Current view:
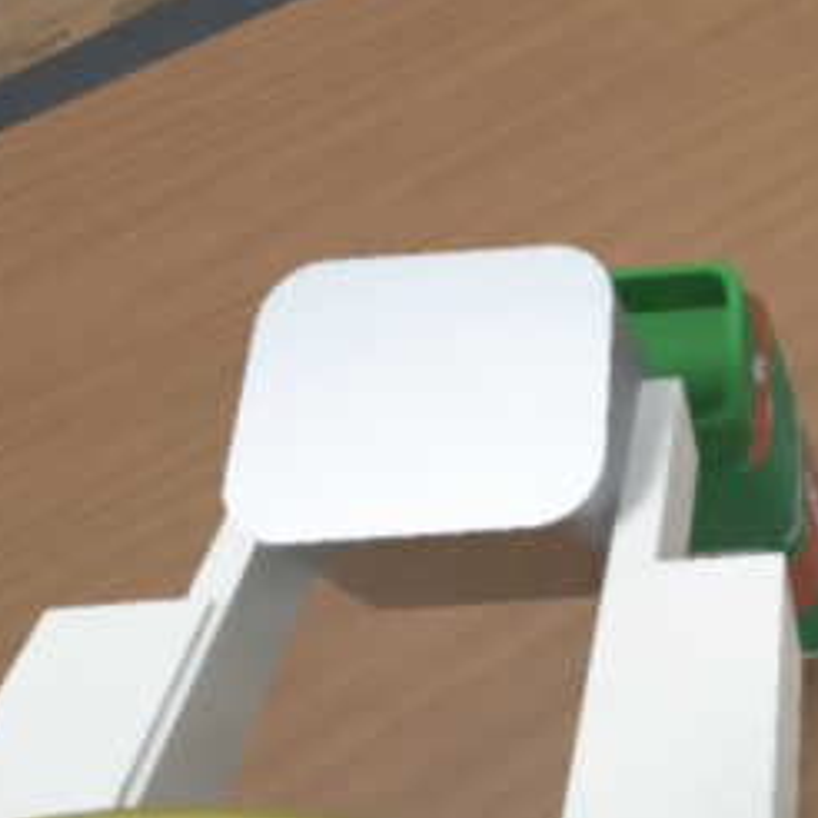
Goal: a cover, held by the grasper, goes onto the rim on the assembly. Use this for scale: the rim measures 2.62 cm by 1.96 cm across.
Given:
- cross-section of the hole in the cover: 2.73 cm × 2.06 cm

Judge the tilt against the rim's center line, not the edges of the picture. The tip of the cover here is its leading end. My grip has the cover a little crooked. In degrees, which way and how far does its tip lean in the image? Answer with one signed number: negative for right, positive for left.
2°

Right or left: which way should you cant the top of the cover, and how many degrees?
Left, 2 degrees

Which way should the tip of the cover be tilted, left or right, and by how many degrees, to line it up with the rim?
Right, 2 degrees

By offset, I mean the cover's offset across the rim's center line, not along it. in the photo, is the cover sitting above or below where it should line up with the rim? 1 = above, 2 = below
2

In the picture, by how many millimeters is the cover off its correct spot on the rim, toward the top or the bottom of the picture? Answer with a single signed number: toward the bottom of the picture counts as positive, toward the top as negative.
+14.7 mm

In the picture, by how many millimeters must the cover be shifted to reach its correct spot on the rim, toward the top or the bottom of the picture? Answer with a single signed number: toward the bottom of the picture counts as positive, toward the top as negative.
-14.7 mm

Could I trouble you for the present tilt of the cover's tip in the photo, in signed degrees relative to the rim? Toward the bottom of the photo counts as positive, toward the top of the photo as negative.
-2°

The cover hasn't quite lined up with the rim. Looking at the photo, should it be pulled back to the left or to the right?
It should be pulled back to the right.

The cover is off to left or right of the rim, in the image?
Left
